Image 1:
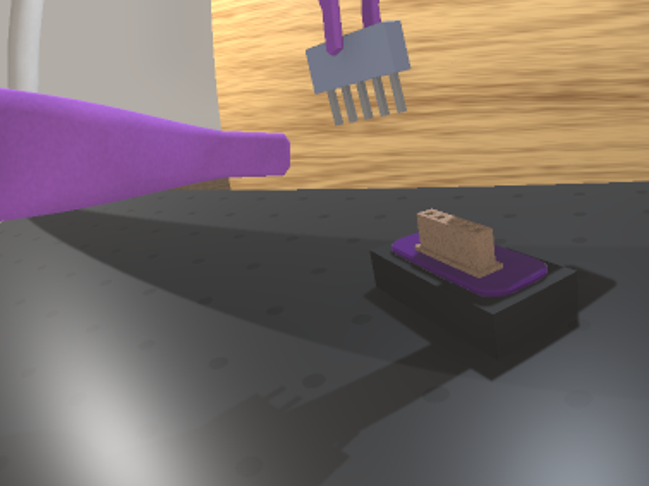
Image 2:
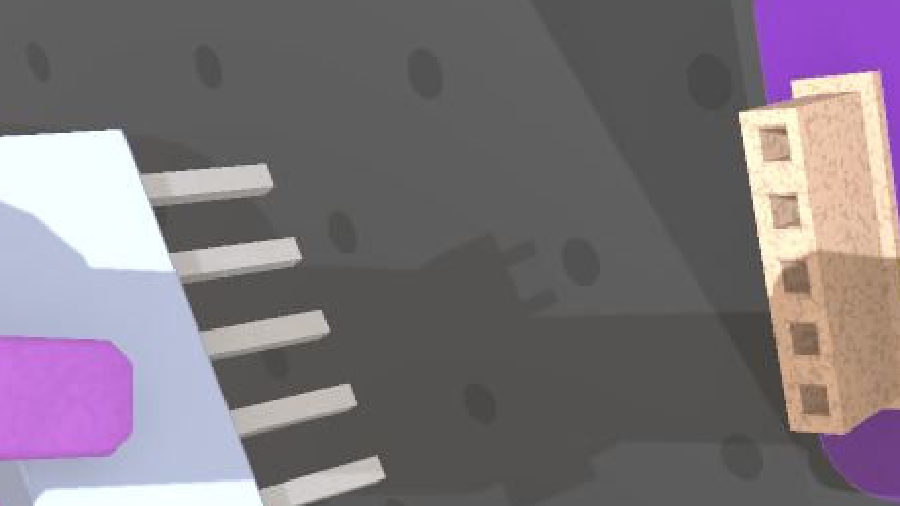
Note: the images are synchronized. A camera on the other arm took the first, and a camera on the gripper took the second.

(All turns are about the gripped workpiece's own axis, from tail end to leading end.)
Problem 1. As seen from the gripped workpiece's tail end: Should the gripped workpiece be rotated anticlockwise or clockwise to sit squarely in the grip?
Clockwise
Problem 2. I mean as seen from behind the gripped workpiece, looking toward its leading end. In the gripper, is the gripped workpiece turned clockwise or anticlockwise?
Anticlockwise
